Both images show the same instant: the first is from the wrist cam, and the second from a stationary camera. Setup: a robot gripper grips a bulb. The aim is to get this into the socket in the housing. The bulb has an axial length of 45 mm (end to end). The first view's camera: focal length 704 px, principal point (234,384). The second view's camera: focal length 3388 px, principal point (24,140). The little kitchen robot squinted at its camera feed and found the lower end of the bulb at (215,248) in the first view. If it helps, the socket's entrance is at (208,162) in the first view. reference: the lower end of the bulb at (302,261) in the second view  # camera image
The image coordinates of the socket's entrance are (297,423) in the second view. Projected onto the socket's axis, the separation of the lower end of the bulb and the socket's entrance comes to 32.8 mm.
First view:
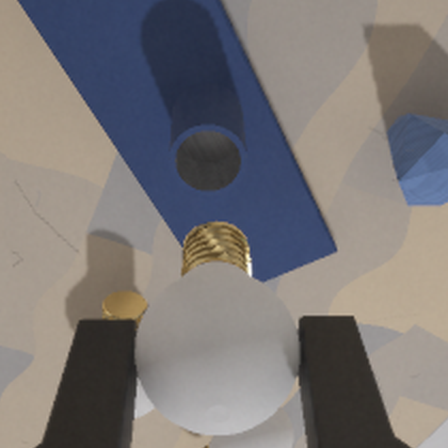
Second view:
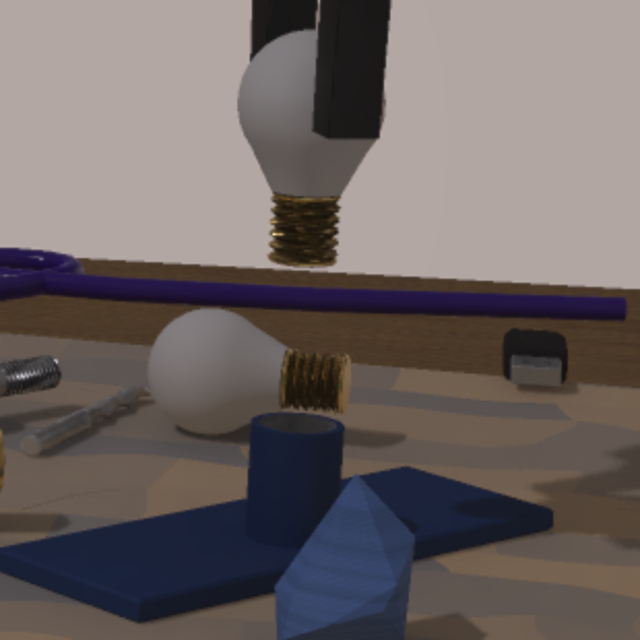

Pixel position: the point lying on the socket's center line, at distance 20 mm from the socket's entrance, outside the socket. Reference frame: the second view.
(303,324)

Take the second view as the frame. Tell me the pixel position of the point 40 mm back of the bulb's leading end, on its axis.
(313,58)

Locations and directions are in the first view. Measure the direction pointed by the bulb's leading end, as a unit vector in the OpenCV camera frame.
[-0.03, -0.72, 0.70]

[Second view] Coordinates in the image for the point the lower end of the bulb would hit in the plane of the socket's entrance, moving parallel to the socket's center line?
(292,425)

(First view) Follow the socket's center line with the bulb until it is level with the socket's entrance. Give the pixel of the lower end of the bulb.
(213,167)

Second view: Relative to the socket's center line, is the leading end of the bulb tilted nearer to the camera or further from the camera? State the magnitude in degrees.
0 degrees

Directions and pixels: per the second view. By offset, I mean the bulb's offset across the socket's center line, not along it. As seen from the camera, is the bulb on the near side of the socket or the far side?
near

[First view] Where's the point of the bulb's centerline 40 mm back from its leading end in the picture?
(218,390)

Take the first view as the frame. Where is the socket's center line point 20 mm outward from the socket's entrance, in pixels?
(208,208)
